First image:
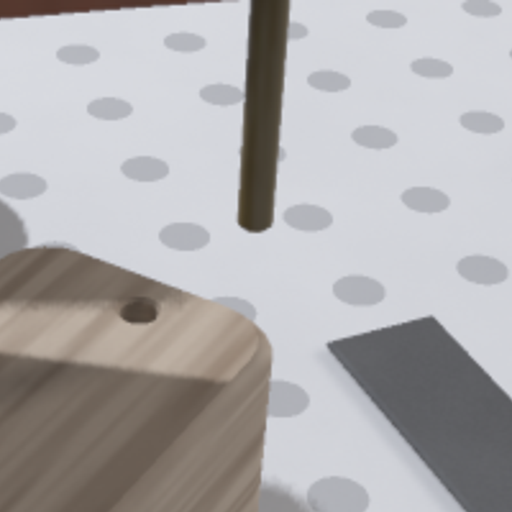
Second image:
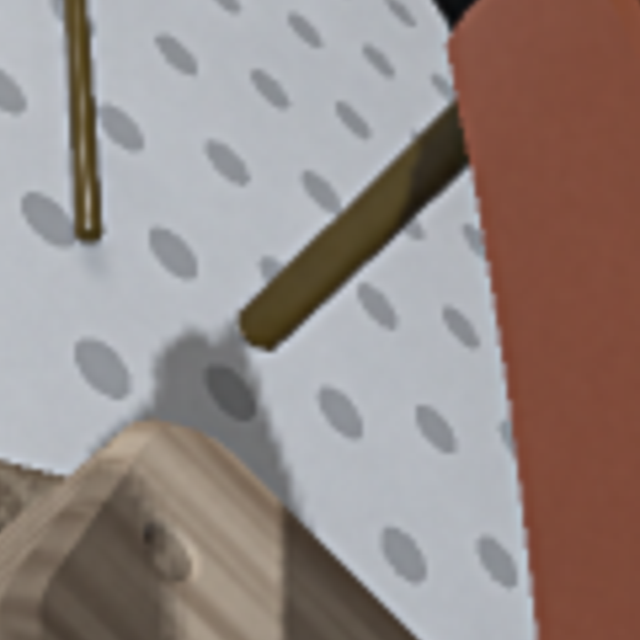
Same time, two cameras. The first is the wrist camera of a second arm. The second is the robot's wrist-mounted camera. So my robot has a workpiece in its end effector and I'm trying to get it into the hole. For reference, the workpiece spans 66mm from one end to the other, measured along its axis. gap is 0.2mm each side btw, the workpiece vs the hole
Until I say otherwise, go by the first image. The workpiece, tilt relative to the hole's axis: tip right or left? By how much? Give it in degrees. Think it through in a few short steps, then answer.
Tip at [254, 227]
20 mm back along its center line: [266, 49]
If it were straight, that would be at [268, 54]
The difference has a component of 1.1 px left
At about 9.83 px/mm, that's 1.1 / 9.83 = 0.1 mm
Its tail end leans asin(0.1 / 20) = 0° that way
=> 0 deg
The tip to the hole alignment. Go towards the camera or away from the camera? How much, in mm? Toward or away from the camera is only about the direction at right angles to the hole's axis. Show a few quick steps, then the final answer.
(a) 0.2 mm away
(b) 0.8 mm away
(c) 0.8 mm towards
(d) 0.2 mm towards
The first image: tip at [254, 227], hole at [138, 310]
The second image: tip at [252, 334], hole at [172, 551]
Let g be the gap along the axis, d the offset away from the first image's camera, and s the offset to the right in the first image
s ≈ 12.8 mm
In the first image it looks 9.3 mm out along the axis: 0.82 g + 0.58 d - 0.03 s = 9.3
In the second image it looks 14.4 mm out along the axis: 0.82 g - 0.38 d + 0.43 s = 14.4
Solving: g = 11.2 mm, d = 0.8 mm
=> c
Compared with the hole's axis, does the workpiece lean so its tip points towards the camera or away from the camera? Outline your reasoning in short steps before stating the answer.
Tip at [254, 227]
20 mm back along its center line: [266, 49]
If it were straight, that would be at [268, 54]
The difference has a component of 4.7 px away from the camera
At about 4.57 px/mm, that's 4.7 / 4.57 = 1.0 mm
Its tail end leans asin(1.0 / 20) = 3° that way, so its tip points towards the camera
=> towards
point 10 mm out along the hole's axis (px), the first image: [139, 235]
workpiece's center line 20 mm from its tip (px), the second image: [432, 160]
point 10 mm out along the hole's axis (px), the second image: [266, 479]
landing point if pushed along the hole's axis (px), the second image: [154, 417]
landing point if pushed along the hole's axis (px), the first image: [248, 311]
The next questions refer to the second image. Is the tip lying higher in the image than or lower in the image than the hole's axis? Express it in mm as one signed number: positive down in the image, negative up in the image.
-8.8
